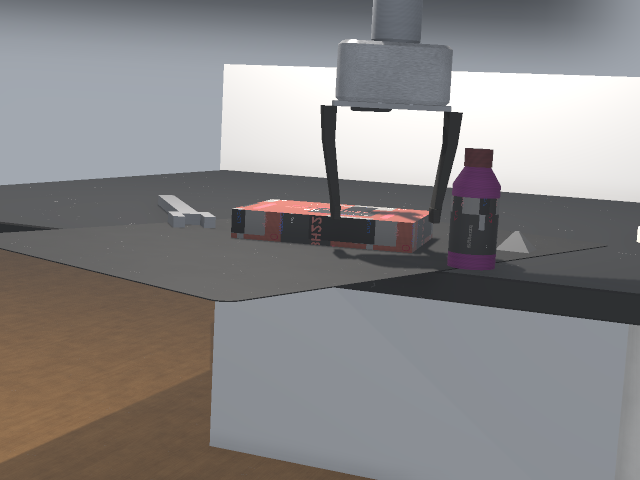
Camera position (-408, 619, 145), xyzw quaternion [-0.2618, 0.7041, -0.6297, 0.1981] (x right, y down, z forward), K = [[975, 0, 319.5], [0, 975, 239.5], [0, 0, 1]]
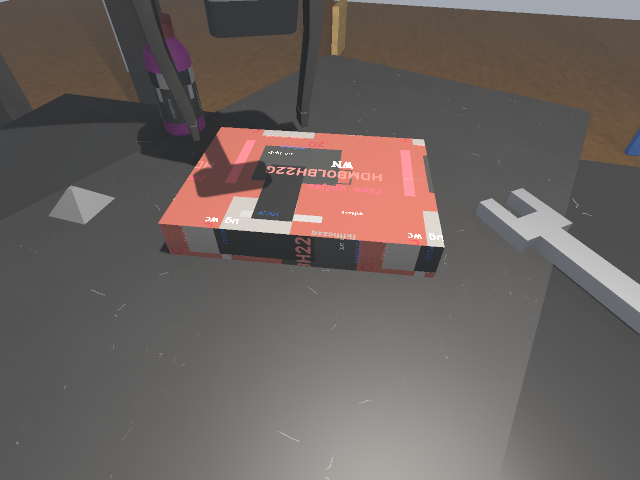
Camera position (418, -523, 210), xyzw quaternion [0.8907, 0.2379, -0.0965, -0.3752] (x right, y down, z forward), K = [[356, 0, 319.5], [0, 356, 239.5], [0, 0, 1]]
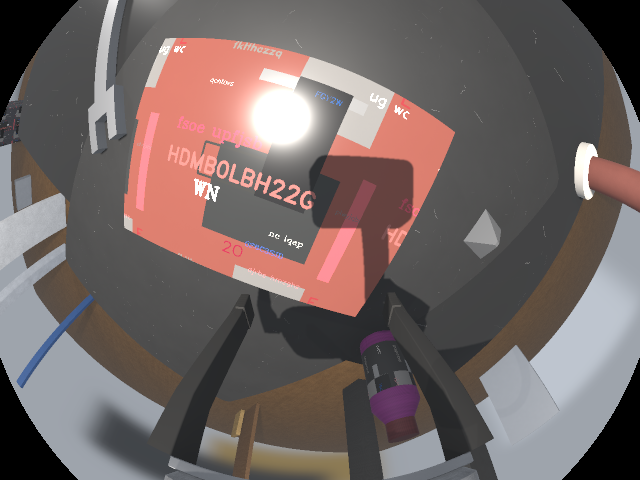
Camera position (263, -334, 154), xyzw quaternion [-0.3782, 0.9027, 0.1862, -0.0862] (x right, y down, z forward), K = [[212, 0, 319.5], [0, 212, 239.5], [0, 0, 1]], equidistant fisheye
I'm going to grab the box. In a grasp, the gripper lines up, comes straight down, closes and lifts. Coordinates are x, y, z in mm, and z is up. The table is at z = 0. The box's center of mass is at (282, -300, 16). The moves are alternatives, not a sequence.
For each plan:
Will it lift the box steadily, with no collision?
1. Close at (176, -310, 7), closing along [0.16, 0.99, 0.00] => No.
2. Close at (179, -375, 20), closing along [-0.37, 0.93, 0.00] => No.
